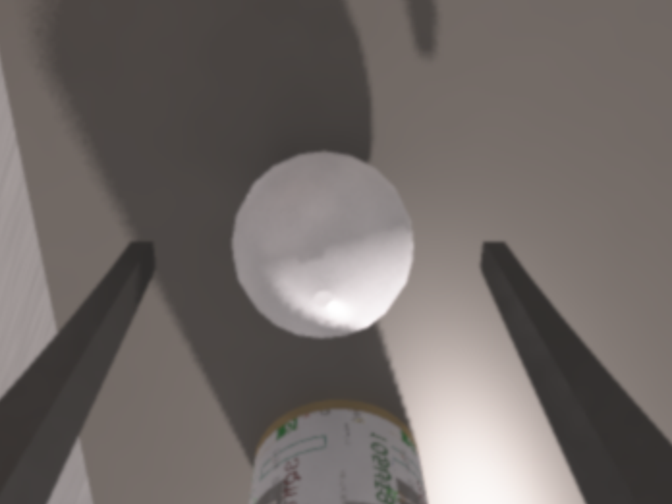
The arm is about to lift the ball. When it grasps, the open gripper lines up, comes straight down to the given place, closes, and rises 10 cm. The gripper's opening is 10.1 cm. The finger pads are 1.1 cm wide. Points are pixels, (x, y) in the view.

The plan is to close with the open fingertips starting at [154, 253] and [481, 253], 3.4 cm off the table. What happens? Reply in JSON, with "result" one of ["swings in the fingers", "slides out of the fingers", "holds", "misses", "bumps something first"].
{"result": "holds"}
